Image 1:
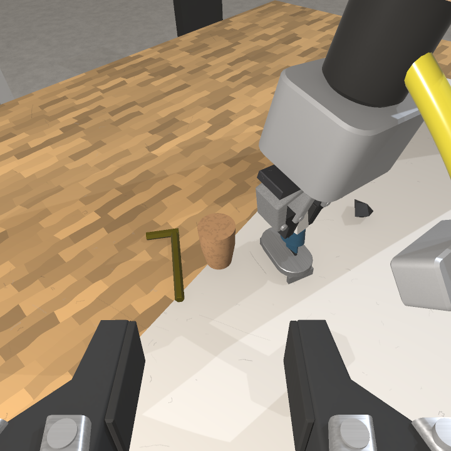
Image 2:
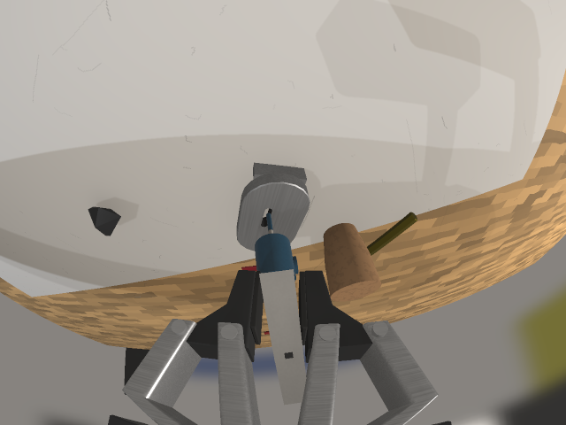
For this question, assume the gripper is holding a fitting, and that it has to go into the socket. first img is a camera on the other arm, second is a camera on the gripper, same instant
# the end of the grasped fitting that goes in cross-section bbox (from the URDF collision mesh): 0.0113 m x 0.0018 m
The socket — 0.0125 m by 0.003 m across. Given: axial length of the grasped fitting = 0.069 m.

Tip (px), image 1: (291, 249)
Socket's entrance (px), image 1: (291, 249)
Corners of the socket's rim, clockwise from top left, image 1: (285, 245), (289, 243), (298, 254), (294, 256)
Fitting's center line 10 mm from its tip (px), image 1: (292, 240)
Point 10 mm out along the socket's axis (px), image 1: (293, 241)
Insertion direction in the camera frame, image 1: [0.04, 0.70, 0.72]
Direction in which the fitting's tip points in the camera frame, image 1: [0.09, 0.71, 0.69]
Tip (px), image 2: (269, 220)
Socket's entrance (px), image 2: (266, 218)
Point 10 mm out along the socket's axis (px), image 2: (268, 237)
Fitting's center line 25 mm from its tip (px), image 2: (276, 277)
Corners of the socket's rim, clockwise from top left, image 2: (265, 208), (272, 208), (267, 226), (260, 226)
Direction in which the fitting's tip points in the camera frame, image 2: [-0.15, -0.79, 0.59]
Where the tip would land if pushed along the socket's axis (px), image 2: (268, 216)
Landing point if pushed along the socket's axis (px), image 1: (291, 251)

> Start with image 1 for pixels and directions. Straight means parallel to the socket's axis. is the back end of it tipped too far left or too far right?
left

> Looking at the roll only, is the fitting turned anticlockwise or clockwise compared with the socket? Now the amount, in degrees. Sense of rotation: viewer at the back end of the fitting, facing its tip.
15° anticlockwise

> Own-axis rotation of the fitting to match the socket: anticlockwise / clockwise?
Clockwise

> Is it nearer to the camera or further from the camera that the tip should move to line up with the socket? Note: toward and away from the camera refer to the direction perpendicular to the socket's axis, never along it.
Further

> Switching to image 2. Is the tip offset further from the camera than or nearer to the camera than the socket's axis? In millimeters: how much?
0.7 mm nearer

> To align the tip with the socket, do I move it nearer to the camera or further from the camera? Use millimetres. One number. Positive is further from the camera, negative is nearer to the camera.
0.7
